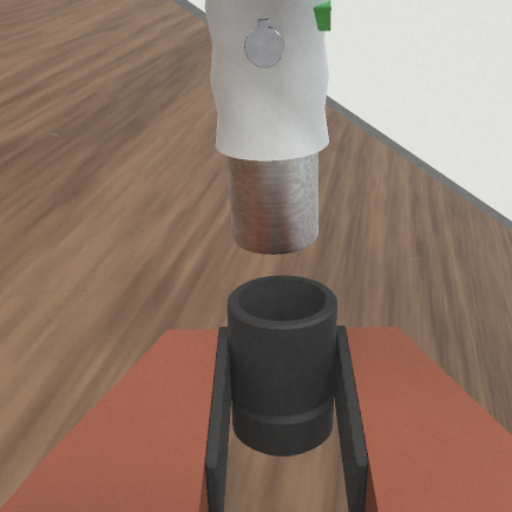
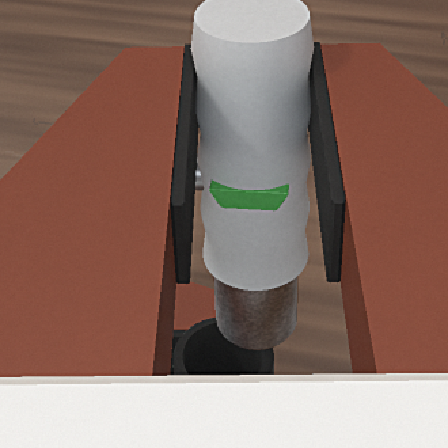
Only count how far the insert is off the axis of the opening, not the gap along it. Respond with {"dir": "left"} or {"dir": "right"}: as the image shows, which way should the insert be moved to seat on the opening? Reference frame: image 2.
{"dir": "left"}
